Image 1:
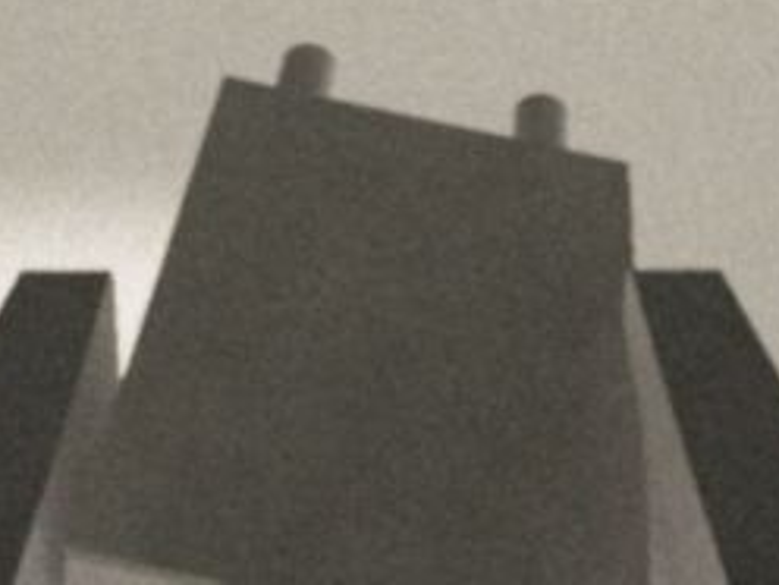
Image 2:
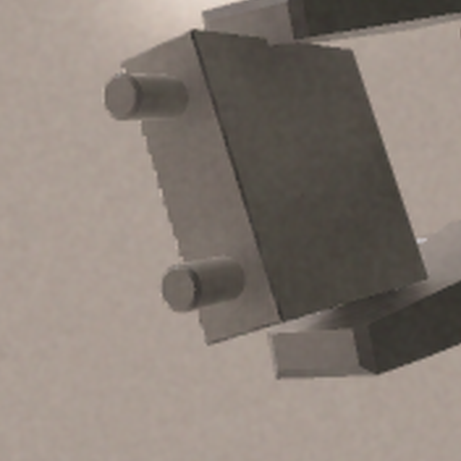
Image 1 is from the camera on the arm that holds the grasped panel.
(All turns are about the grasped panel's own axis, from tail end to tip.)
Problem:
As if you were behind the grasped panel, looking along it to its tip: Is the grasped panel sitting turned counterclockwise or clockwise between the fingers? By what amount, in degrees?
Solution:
clockwise, 10 degrees

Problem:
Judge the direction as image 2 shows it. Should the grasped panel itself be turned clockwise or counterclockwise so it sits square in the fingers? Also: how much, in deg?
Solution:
clockwise, 10 degrees

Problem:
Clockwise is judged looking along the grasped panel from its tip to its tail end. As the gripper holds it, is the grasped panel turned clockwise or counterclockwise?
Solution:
counterclockwise

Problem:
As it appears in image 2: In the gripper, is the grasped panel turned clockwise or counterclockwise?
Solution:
counterclockwise

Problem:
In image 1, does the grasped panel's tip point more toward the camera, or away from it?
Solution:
away
